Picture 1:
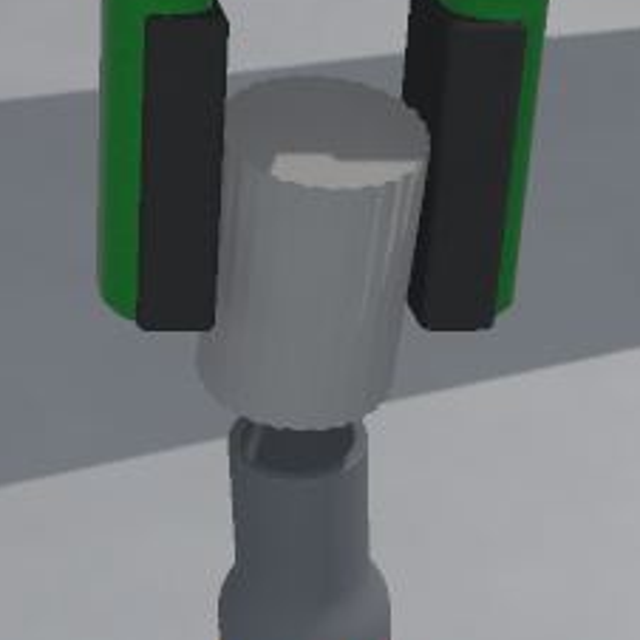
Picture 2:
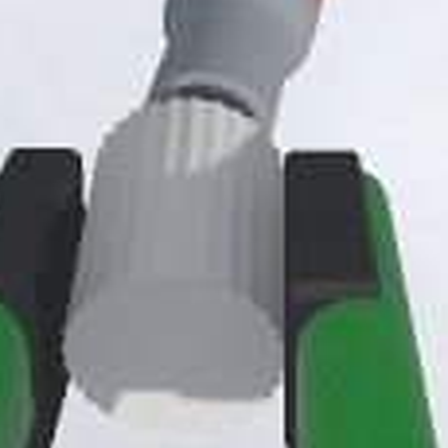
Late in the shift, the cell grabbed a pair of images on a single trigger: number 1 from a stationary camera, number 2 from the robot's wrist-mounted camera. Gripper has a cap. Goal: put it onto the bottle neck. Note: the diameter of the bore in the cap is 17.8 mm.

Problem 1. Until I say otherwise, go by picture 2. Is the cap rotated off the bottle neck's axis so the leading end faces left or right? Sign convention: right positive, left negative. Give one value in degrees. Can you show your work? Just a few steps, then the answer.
Leading end at [189, 177]
20 mm back along its center line: [179, 292]
If it were straight, that would be at [154, 290]
The difference has a component of 24.8 px right
At about 9.77 px/mm, that's 24.8 / 9.77 = 2.5 mm
Its rear end leans asin(2.5 / 20) = 7° that way, so its leading end points left
Answer: -7
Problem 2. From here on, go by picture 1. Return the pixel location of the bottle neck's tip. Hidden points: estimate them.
[297, 436]
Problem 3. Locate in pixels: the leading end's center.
[294, 369]
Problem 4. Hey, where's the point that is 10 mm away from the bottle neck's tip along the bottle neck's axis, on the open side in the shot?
[295, 365]
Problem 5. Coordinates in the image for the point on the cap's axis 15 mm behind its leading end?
[308, 254]
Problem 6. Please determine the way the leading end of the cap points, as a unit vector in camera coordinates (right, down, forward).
[-0.09, 0.70, 0.71]
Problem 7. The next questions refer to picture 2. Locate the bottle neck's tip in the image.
[204, 130]
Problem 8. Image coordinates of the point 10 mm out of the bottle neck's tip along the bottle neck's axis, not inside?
[189, 179]
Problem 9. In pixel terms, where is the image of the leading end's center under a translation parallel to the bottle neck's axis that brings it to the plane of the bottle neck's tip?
[204, 131]
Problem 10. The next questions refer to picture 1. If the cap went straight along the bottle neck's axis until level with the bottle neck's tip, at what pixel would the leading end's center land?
[297, 437]
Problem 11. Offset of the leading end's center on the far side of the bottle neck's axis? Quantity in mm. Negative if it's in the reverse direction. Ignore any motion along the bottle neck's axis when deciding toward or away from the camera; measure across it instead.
-0.1
